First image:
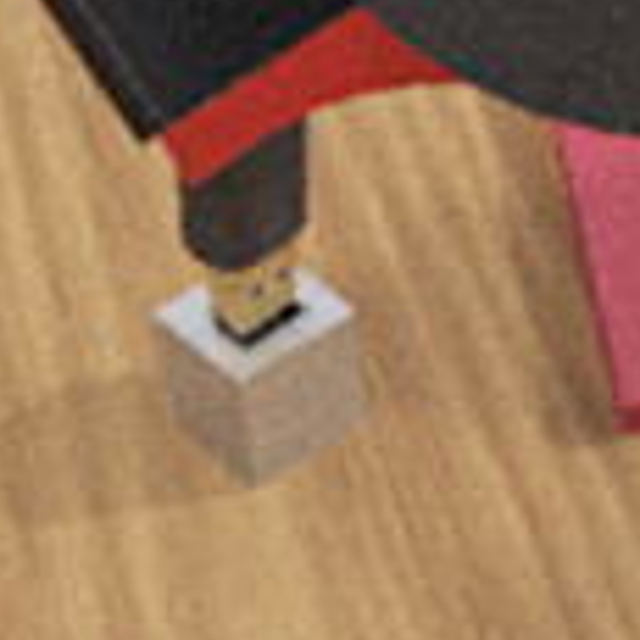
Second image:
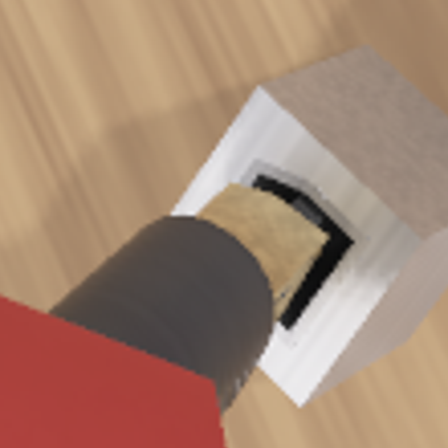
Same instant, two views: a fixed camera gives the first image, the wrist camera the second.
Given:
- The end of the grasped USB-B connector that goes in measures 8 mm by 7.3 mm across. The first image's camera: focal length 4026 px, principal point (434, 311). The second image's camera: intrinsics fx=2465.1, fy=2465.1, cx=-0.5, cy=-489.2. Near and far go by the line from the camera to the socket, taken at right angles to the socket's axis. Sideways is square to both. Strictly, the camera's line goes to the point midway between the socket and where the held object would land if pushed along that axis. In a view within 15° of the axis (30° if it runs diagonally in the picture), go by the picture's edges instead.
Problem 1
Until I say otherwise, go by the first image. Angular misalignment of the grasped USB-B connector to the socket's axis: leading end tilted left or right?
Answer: Left
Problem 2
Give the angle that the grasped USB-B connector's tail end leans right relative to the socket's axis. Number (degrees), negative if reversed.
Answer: 4
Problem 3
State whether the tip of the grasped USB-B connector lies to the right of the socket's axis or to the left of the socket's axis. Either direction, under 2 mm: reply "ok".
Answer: ok
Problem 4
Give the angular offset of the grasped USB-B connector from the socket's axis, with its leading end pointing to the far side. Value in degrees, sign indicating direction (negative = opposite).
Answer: 9
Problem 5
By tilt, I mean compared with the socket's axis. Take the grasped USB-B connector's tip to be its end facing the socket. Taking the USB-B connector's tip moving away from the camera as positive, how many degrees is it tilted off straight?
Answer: 9°
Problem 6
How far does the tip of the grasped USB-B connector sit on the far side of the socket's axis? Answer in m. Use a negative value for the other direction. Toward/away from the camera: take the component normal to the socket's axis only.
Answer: 0.0005
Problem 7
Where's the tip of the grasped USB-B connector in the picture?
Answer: (247, 297)
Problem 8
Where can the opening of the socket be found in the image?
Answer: (254, 312)
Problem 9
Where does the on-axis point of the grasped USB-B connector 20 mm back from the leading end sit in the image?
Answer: (242, 176)
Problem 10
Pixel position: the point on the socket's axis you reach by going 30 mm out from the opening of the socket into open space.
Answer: (224, 97)
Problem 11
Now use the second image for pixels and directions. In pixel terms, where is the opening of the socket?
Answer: (279, 245)
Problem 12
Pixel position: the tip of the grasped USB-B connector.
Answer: (257, 245)
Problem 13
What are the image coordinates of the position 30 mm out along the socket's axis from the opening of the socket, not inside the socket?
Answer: (29, 370)
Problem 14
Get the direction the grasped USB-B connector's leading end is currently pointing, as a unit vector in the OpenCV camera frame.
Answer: [0.47, -0.11, 0.88]
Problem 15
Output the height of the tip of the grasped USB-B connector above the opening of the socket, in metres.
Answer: 0.0018 m
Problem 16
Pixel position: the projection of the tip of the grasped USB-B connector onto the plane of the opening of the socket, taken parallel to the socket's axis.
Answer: (270, 239)
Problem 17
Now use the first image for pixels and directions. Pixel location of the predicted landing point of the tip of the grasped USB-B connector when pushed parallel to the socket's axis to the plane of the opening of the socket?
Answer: (249, 309)
